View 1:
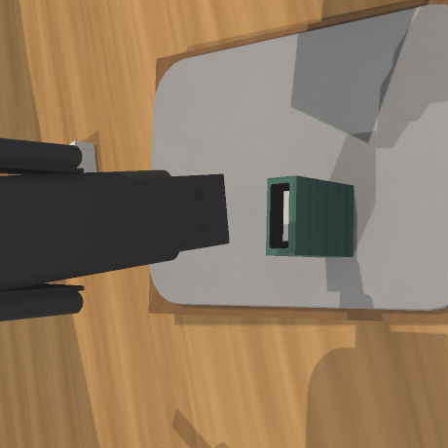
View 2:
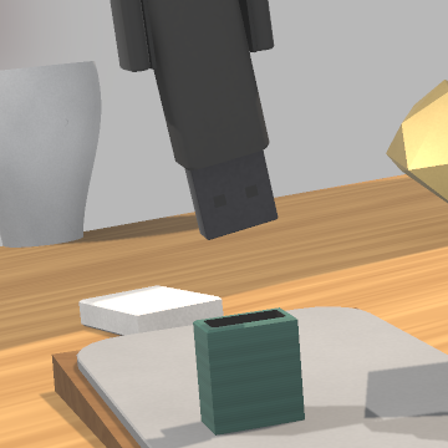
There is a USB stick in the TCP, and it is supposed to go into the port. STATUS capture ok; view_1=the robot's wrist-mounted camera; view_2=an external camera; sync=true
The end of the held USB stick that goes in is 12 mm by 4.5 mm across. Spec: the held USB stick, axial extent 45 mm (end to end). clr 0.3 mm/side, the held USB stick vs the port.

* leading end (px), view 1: (218, 209)
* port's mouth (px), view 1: (279, 215)
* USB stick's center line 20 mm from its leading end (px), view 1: (113, 220)
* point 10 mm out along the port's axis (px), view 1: (238, 211)
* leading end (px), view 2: (239, 226)
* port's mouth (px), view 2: (244, 318)
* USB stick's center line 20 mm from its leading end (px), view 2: (211, 106)
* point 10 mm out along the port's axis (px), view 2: (240, 257)
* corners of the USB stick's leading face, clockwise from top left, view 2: (199, 234), (270, 212), (279, 219), (207, 241)
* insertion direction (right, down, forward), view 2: [0.09, 0.98, 0.16]
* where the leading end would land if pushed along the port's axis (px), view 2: (246, 319)
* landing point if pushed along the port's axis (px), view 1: (283, 215)

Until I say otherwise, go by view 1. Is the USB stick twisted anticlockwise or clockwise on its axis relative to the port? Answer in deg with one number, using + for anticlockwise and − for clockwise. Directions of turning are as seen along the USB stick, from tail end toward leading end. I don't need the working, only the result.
-2

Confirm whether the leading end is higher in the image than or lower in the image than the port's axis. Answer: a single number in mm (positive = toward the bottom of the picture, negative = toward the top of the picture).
0

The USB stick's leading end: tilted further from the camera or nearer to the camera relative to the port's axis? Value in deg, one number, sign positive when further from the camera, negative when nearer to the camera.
5

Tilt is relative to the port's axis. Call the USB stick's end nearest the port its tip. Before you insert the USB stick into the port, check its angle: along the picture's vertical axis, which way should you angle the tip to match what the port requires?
Down

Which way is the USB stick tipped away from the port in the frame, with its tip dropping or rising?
rising

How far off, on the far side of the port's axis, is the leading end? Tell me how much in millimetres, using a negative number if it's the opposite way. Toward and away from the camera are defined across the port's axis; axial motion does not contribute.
-1

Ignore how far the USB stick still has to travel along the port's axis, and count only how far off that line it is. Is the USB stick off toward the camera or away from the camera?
toward the camera

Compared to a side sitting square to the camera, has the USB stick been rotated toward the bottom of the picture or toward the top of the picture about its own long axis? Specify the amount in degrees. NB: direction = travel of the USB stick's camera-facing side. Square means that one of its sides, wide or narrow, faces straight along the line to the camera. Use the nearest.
4° down

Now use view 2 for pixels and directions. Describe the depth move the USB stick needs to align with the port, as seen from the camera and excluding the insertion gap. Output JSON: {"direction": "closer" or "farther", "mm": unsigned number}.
{"direction": "farther", "mm": 1}

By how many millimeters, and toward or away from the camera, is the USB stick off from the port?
1 mm toward the camera.

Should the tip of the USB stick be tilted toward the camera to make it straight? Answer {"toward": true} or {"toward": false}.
{"toward": true}

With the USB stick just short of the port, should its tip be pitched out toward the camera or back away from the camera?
Out toward the camera
